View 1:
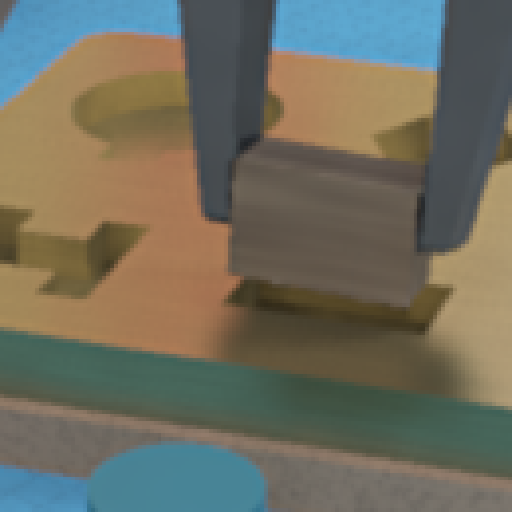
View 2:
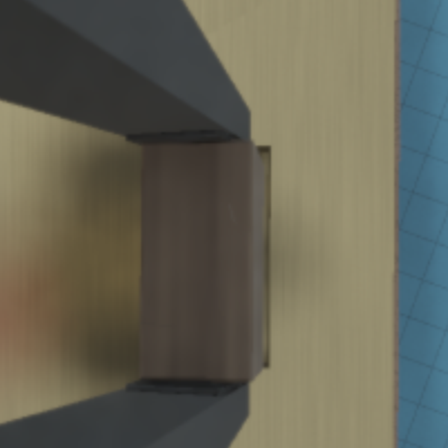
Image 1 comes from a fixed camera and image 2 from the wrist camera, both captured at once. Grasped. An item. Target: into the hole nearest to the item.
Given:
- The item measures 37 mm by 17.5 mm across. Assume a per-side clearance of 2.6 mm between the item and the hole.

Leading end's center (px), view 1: [329, 278]
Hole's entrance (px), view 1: [339, 295]
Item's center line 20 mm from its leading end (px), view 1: [337, 182]
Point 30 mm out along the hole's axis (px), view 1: [340, 155]
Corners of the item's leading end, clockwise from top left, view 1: [230, 274], [257, 249], [426, 282], [403, 308]
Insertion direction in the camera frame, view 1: [-0.02, 0.84, 0.54]
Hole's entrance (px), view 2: [210, 256]
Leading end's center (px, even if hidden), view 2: [216, 267]
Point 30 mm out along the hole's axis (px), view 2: [205, 255]
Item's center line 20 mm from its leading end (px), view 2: [199, 261]
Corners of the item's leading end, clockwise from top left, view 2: [173, 170], [261, 169], [260, 366], [171, 364]
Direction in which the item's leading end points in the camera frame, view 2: [0.12, 0.04, 0.99]
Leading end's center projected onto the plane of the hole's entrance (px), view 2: [216, 267]
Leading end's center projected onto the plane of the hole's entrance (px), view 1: [328, 296]
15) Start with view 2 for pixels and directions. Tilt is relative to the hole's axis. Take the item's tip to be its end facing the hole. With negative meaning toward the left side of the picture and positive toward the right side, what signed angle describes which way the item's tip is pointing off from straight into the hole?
+6.5°
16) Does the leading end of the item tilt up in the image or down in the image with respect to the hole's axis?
Down
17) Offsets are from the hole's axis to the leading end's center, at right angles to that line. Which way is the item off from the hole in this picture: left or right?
right
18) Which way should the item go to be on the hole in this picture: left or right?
left
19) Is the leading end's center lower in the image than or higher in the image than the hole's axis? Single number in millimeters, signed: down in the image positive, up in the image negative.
1.9
